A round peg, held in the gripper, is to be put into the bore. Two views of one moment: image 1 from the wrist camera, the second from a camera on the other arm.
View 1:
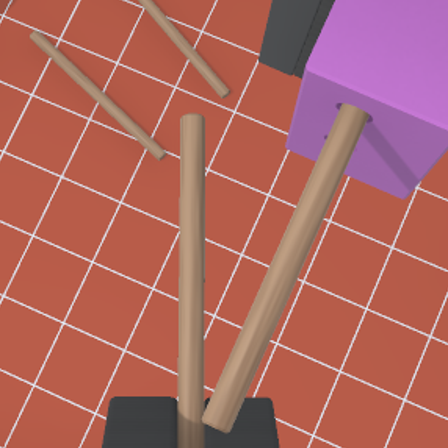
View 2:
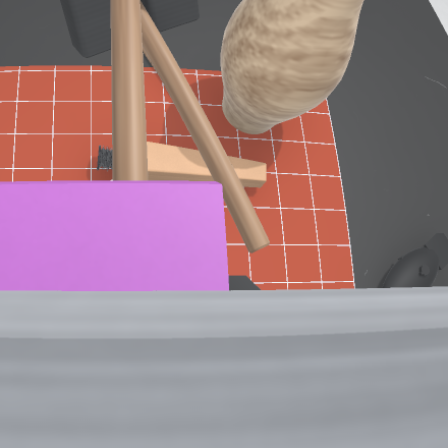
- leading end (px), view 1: [192, 116]
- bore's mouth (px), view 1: [340, 143]
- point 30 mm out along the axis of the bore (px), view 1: [261, 320]
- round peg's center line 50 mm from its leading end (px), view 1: [190, 422]
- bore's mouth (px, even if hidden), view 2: [124, 248]
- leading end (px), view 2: [260, 249]
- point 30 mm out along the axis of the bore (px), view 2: [120, 73]
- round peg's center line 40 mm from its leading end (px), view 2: [159, 54]
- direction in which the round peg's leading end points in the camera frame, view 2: [0.42, 0.90, -0.11]
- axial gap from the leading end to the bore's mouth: 2.8 mm
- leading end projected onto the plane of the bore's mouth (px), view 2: [261, 264]
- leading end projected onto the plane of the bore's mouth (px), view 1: [199, 102]
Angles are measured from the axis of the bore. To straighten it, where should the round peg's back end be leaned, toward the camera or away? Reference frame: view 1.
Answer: It should be leaned away from the camera.
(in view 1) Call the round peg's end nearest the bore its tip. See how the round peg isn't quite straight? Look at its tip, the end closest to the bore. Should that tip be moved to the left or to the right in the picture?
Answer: Right
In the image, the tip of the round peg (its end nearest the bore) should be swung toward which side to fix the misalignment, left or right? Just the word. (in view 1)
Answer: right
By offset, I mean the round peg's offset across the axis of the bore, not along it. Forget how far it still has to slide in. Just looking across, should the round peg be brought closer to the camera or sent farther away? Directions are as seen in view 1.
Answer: closer
